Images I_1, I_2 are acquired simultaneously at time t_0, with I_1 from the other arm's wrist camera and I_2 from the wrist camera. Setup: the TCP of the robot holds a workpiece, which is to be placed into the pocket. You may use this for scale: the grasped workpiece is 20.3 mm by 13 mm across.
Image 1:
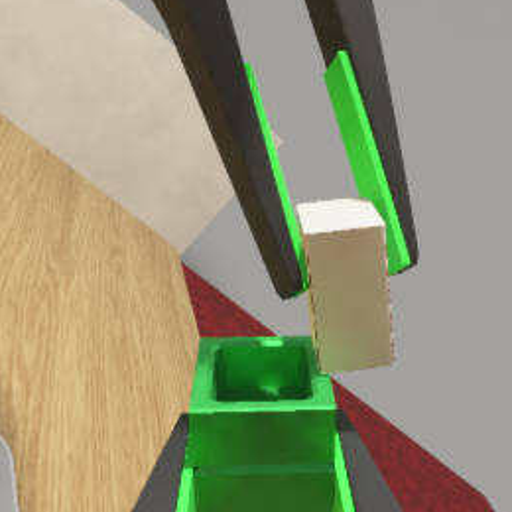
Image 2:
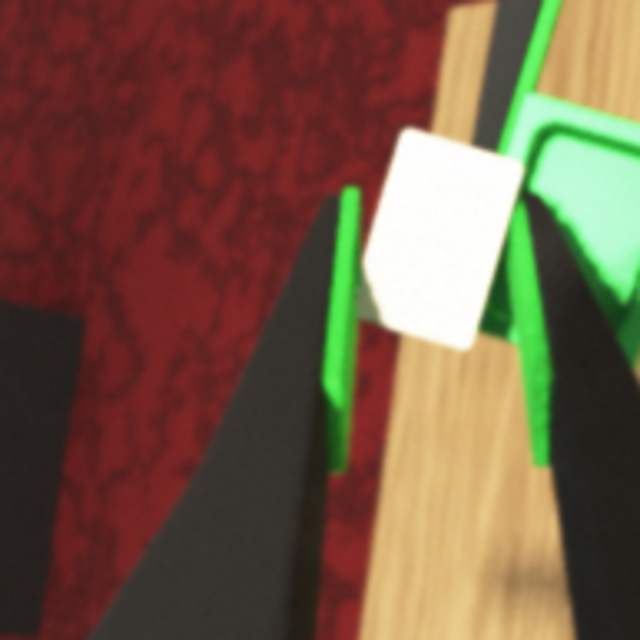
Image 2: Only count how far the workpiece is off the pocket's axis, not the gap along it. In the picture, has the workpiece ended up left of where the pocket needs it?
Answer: Yes

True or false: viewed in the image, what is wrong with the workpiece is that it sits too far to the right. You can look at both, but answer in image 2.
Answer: False

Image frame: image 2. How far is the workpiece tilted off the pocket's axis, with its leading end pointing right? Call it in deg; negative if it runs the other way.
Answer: -6

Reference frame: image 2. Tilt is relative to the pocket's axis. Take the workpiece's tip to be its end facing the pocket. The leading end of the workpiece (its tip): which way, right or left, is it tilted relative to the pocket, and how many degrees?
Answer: Left, 6°

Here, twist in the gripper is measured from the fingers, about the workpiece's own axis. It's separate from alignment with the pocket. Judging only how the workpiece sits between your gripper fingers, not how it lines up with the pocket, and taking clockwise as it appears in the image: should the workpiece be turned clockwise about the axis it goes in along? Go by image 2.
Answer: No

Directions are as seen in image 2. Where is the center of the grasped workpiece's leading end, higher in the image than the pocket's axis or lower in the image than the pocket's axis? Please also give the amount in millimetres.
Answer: Lower, 1.7 mm

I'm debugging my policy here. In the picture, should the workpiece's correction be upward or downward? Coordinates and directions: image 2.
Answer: Upward

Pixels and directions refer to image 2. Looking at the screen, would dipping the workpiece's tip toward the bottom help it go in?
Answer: Yes

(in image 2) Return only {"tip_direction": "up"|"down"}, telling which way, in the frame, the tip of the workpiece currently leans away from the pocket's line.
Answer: {"tip_direction": "up"}
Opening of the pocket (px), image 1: [261, 368]
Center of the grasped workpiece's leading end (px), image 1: [350, 347]
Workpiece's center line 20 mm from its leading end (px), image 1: [340, 241]
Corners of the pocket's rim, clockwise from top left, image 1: [215, 343], [305, 341], [314, 398], [209, 400]
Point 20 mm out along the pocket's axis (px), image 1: [258, 257]
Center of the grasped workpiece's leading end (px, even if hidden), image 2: [435, 246]
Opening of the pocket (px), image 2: [578, 233]
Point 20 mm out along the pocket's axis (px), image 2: [579, 220]
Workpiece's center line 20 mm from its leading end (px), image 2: [436, 240]
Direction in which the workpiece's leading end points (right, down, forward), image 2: [-0.06, 0.13, 0.99]
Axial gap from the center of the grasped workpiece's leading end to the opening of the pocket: 0.8 mm
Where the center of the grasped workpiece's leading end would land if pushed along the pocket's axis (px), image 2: [436, 247]
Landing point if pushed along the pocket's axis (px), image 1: [350, 351]

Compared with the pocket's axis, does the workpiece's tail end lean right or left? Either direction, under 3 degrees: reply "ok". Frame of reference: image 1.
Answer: Left

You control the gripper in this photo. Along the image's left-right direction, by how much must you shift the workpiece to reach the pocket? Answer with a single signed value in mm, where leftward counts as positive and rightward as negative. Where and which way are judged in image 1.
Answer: +15.7 mm

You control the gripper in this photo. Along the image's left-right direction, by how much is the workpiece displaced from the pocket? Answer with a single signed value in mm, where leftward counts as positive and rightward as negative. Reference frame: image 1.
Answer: -15.7 mm
